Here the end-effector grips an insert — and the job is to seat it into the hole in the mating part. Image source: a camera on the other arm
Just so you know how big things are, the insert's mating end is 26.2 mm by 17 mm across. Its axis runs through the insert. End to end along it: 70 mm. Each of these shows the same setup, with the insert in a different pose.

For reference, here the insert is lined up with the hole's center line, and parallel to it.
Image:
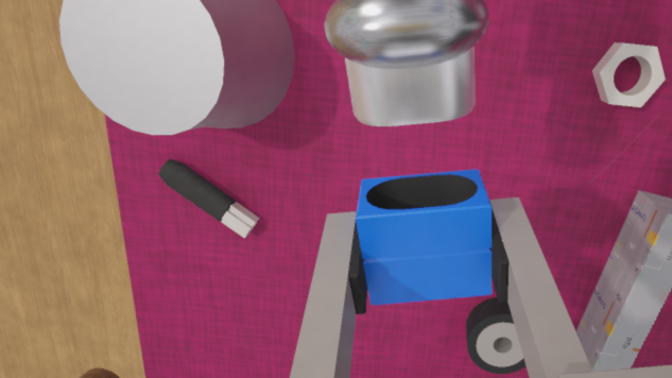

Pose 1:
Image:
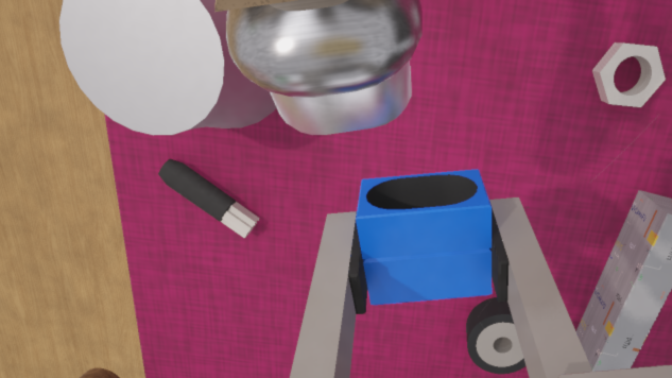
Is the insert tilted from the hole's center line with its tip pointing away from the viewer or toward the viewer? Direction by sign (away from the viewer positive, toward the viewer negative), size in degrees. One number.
32
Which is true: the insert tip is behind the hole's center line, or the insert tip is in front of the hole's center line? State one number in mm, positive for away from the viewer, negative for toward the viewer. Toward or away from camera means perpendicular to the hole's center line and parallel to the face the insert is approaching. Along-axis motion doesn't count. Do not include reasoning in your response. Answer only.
-7
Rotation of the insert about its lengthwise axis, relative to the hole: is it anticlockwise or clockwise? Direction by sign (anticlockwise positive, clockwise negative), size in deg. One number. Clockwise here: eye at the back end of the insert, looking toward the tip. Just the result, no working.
4
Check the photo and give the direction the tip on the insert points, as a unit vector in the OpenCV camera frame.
[0.05, 0.41, 0.91]

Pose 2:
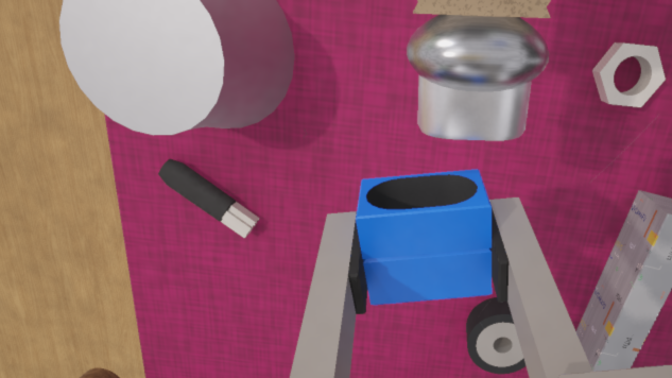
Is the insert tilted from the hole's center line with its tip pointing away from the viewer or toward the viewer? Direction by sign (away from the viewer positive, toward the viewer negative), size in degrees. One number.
-4
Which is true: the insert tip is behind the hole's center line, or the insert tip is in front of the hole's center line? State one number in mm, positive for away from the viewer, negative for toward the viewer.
13
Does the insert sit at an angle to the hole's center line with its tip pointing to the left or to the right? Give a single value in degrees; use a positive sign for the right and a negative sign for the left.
-6
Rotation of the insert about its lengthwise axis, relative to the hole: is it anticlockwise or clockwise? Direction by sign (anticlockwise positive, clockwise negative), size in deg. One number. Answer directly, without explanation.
-3
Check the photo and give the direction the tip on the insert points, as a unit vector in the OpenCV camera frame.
[-0.03, 0.86, 0.51]

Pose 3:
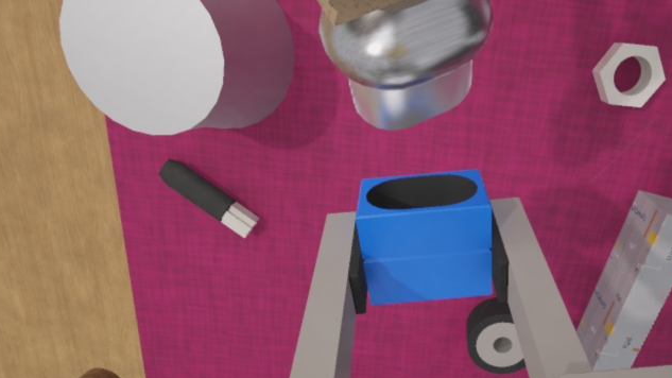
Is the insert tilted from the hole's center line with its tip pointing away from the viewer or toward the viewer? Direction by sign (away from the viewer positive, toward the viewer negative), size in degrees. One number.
29
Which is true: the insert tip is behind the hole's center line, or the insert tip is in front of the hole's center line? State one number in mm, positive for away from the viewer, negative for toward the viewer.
3
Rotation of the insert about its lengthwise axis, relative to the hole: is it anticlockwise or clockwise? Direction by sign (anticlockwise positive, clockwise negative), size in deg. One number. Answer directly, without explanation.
23
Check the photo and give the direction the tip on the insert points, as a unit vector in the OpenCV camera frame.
[0.05, 0.45, 0.89]

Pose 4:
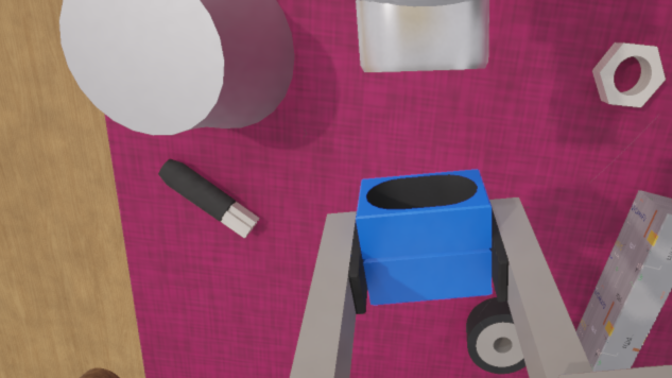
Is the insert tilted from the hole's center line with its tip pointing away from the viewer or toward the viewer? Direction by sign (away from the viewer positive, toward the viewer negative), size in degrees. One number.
-12
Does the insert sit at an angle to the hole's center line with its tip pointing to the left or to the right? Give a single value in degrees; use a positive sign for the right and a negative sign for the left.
-3
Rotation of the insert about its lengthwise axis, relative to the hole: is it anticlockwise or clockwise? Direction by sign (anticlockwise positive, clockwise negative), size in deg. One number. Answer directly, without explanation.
2
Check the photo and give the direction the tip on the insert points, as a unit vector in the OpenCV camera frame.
[0.03, 0.93, 0.38]

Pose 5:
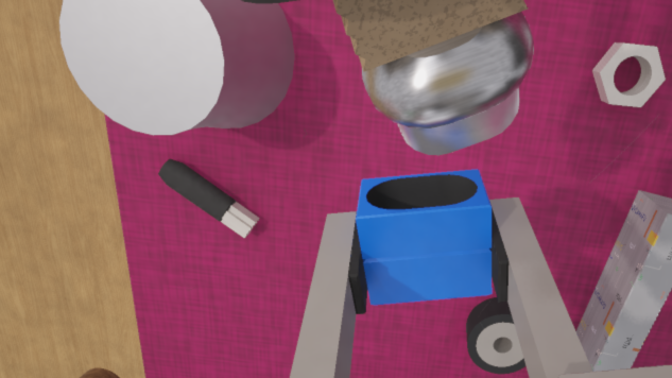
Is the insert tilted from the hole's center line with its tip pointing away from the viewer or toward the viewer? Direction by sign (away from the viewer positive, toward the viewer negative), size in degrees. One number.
34
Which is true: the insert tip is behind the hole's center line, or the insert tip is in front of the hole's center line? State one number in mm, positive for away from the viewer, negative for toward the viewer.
0
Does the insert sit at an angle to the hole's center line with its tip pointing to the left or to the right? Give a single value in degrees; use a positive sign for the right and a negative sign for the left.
9
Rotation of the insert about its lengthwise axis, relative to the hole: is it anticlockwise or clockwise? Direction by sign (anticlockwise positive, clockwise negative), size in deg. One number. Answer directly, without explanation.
8
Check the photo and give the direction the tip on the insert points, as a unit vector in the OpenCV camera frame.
[0.21, 0.36, 0.91]

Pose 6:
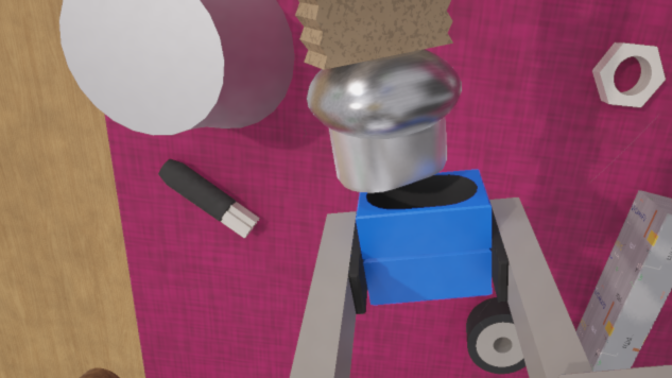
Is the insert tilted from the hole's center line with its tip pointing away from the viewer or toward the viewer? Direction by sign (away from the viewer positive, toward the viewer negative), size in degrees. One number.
0
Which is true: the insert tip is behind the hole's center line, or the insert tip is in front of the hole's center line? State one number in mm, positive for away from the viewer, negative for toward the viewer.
0
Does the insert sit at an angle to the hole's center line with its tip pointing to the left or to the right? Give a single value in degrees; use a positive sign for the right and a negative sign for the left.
-1
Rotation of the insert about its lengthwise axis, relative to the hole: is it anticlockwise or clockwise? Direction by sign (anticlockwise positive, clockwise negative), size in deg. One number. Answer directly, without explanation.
32
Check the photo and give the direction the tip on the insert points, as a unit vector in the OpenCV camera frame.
[0.06, 0.82, 0.56]

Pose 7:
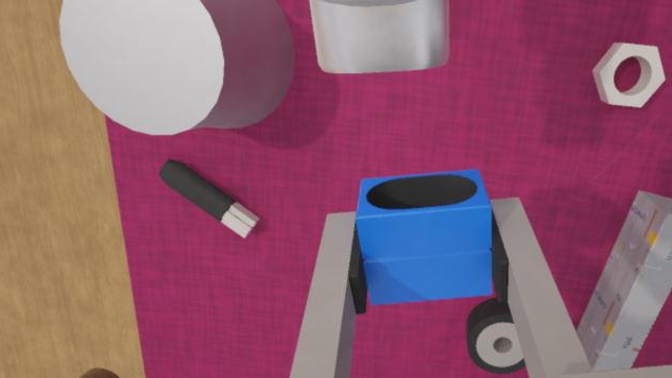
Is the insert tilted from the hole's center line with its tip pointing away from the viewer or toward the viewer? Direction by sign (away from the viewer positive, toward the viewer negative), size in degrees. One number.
-4
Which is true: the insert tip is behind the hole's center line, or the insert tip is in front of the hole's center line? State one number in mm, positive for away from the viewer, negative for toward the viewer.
-2
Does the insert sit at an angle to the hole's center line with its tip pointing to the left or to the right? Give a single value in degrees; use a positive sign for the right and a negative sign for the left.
-2
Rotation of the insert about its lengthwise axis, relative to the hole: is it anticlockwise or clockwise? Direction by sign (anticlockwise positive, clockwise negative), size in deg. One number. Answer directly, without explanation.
0
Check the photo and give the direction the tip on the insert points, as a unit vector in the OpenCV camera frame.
[0.04, 0.87, 0.49]
